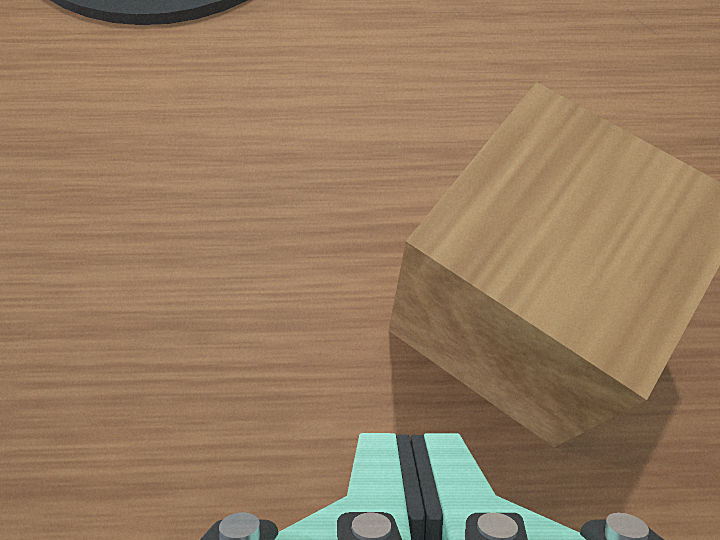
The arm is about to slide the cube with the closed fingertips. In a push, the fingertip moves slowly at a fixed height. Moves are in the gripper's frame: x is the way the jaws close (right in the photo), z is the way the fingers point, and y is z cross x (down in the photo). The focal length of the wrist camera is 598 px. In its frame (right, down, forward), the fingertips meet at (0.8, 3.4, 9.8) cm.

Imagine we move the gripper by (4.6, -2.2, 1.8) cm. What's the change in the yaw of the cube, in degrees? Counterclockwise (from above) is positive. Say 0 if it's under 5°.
48
